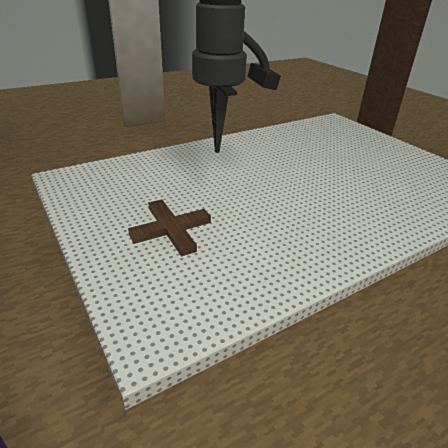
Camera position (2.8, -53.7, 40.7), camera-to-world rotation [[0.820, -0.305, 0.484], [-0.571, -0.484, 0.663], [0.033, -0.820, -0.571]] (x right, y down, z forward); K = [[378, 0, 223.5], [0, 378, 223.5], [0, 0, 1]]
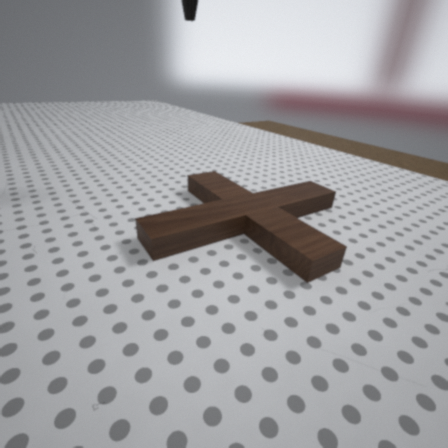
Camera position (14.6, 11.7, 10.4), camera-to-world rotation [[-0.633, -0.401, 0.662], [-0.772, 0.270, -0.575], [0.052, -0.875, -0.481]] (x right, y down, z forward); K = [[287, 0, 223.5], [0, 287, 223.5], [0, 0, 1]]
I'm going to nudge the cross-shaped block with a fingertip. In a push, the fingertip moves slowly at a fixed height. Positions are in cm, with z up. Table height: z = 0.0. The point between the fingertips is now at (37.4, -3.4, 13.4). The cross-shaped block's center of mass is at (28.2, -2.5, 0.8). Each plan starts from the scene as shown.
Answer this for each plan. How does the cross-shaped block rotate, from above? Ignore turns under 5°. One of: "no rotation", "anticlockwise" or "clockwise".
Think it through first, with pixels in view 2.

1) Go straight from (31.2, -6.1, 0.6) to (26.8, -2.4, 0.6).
Center of mass: (248, 212)
Path: (254, 192) to (260, 222)
Looking along the push, its line passes 0.8 cm left of the center of mass.
Pushing on the left turns it clockwise.
Answer: clockwise

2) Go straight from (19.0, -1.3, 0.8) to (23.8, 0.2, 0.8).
Center of mass: (248, 212)
Path: (352, 283) to (265, 249)
Looking along the push, its line passes 3.9 cm left of the center of mass.
Pushing on the left turns it clockwise.
Answer: clockwise

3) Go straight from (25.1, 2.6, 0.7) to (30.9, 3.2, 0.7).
Center of mass: (248, 212)
Path: (221, 253) to (163, 217)
Looking along the push, its line passes 5.4 cm left of the center of mass.
Pushing on the left turns it clockwise.
Answer: clockwise

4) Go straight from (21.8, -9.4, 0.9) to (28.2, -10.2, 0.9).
Center of mass: (248, 212)
Path: (374, 219) to (309, 190)
Looking along the push, its line passes 7.6 cm right of the center of mass.
Pushing on the right turns it counterclockwise.
Answer: anticlockwise

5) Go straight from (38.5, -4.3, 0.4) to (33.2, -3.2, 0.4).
Center of mass: (248, 212)
Path: (192, 173) to (215, 192)
Looking along the push, its line passes 0.3 cm right of the center of mass.
That leaves almost no lever to turn it.
Answer: no rotation
